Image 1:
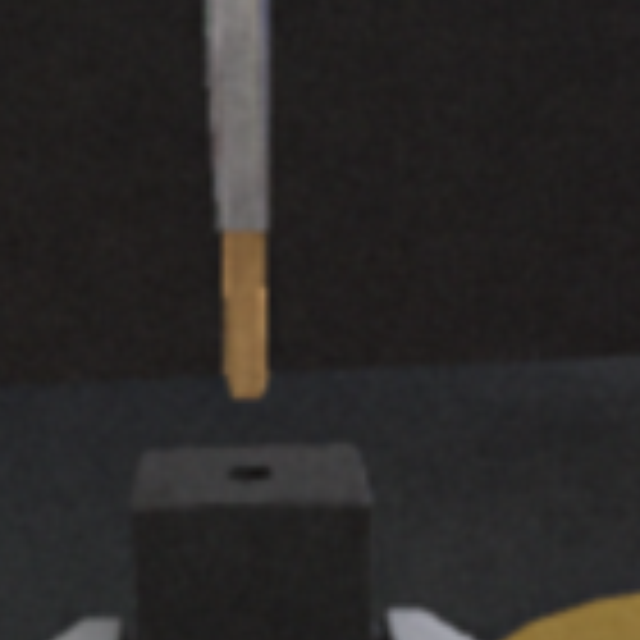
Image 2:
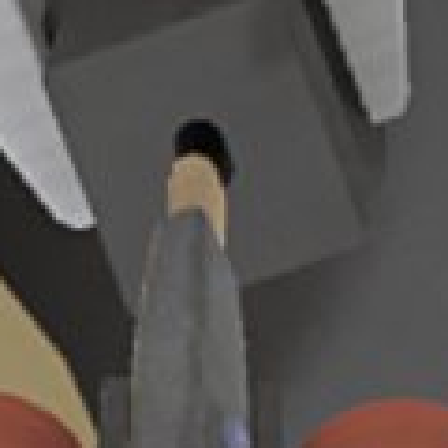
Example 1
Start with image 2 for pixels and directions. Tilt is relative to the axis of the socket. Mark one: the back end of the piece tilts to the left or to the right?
right

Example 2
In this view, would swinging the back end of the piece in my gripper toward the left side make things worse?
No

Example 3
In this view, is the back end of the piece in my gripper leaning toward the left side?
No

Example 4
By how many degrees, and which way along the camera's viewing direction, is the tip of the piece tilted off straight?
5° toward the camera
